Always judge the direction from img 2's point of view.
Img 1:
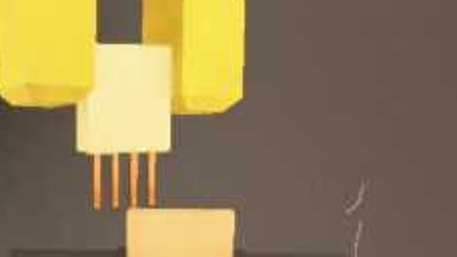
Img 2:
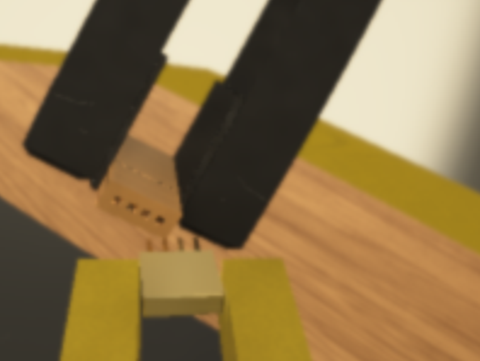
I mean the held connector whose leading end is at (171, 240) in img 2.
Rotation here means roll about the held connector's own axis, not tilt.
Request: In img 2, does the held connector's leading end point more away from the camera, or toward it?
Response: Away
